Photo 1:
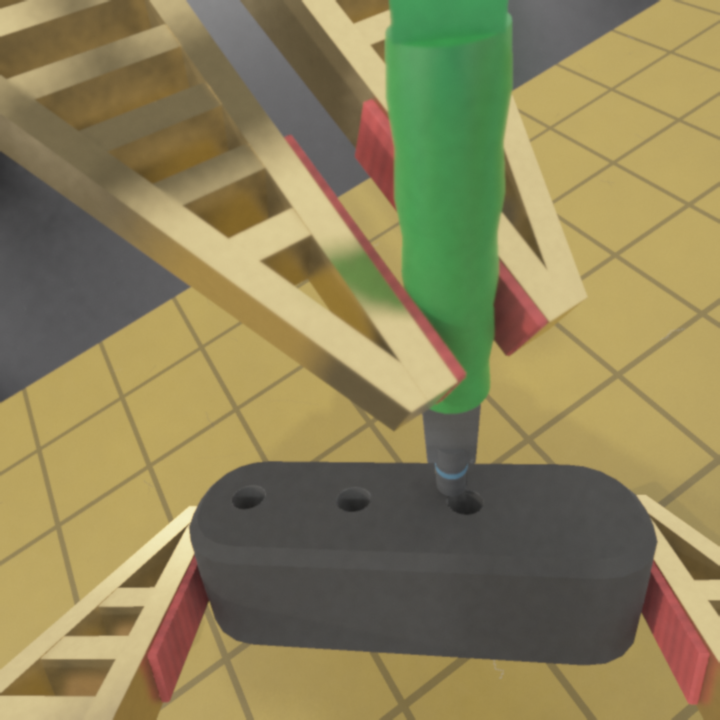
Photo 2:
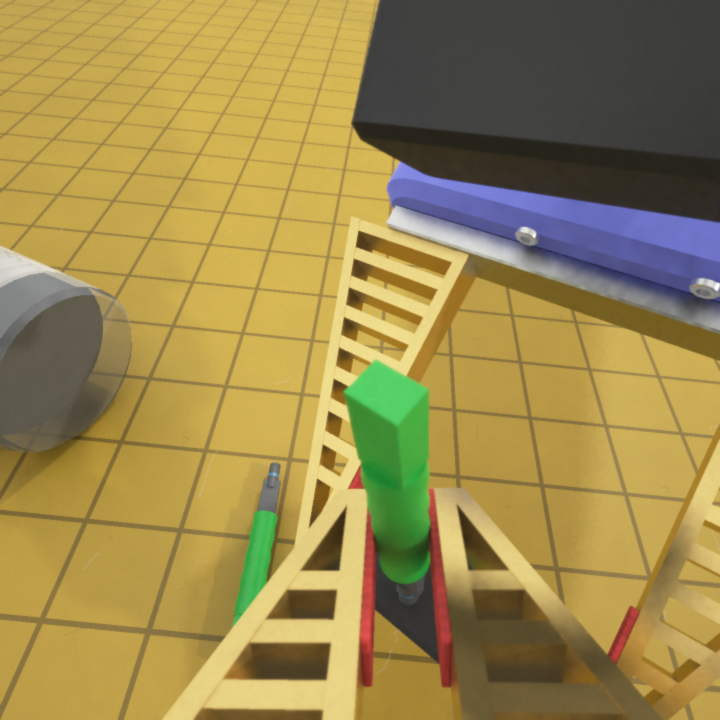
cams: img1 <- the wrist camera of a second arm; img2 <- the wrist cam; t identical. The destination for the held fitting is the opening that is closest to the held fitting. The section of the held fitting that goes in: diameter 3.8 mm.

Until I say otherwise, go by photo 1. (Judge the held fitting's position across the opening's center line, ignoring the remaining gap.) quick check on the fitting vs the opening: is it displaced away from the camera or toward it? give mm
away from the camera, 2.4 mm
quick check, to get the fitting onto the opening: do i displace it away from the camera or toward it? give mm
toward the camera, 2.4 mm
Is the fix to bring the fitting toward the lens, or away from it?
Toward the lens, 2.4 mm.
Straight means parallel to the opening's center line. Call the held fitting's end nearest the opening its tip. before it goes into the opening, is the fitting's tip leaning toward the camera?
no
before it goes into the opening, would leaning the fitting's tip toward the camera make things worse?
no
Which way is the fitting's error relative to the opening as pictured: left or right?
Left
